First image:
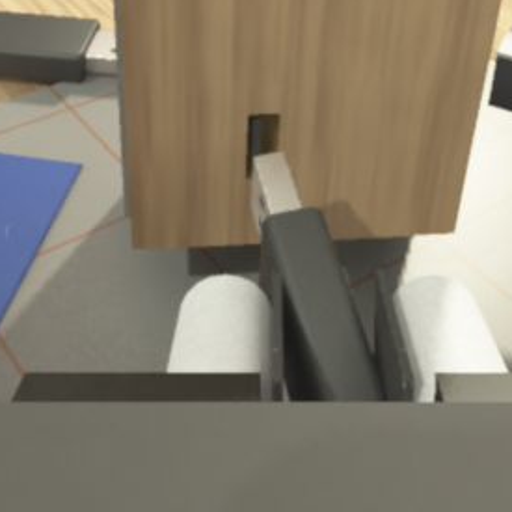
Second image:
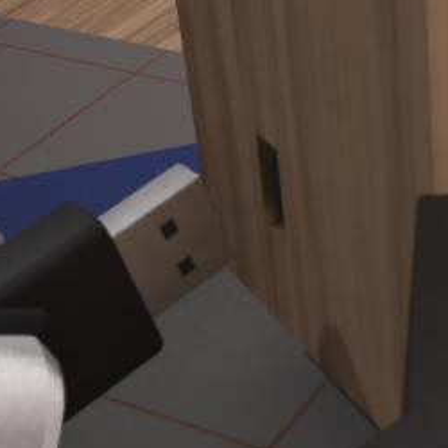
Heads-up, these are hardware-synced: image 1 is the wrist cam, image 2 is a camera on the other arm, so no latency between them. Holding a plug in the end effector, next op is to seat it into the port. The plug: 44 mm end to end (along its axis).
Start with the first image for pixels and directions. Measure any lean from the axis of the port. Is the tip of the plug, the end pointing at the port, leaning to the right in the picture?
No

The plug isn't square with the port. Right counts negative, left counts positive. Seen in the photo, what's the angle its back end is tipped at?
-6°

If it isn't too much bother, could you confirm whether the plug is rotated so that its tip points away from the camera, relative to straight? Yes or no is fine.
No

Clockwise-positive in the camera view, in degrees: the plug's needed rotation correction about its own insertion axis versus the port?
3°
